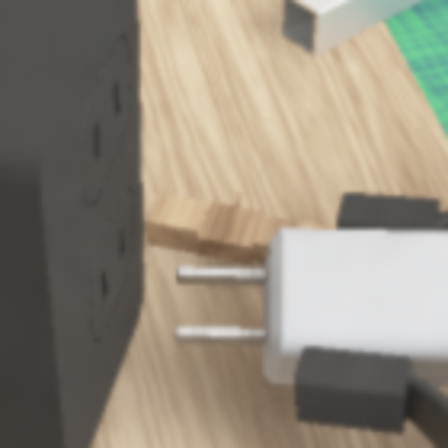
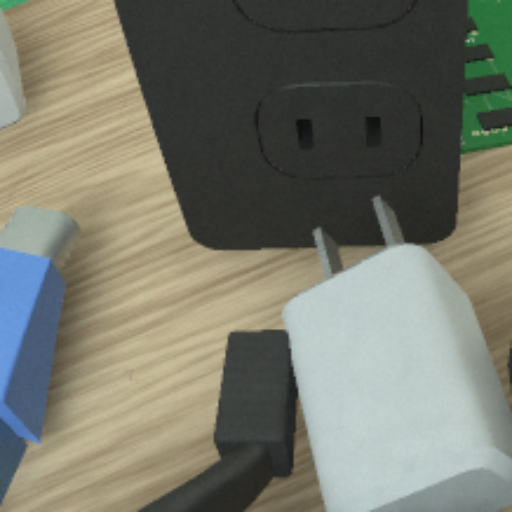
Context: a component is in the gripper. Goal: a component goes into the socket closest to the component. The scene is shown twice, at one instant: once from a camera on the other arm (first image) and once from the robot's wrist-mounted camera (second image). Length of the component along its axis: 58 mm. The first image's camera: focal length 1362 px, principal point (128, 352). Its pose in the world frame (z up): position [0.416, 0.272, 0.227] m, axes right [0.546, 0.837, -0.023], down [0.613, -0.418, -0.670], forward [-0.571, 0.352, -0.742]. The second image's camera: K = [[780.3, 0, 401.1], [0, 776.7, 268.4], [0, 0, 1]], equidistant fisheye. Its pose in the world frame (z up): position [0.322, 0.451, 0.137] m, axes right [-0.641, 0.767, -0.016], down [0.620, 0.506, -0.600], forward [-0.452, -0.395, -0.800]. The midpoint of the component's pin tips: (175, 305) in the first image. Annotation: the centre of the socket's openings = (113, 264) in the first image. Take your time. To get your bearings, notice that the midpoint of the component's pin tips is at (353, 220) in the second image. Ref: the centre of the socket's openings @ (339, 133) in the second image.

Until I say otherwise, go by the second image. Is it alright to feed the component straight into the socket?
No. Swing the component's rear end 13.5 degrees left, pivoting on its tip. Roll it 25.4 degrees clockwise, as seen from its rear end. Shift the component 3 mm left and 11 mm towards the camera. Then push it straight in.

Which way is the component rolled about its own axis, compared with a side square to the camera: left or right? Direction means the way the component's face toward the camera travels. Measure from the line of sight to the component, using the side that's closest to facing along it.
Left

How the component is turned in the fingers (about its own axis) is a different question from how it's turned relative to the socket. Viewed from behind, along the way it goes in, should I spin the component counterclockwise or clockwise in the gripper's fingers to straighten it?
clockwise

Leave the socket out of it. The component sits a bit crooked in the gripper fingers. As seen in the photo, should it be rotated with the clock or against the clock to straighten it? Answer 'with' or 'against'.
with
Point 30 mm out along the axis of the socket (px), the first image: (261, 291)
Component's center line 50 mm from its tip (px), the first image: (422, 311)
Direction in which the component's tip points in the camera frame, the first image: [-1.00, -0.03, 0.03]
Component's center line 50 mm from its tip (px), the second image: (426, 465)
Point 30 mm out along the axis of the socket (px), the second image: (334, 260)
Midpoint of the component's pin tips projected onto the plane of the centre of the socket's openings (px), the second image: (354, 172)
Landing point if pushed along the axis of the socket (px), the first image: (117, 295)

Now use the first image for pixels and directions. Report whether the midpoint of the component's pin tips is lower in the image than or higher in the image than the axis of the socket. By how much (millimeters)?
Lower, 6 mm

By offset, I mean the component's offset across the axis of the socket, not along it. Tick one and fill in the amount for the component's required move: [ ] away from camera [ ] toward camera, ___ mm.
Toward camera, 9 mm

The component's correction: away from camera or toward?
Toward the camera.
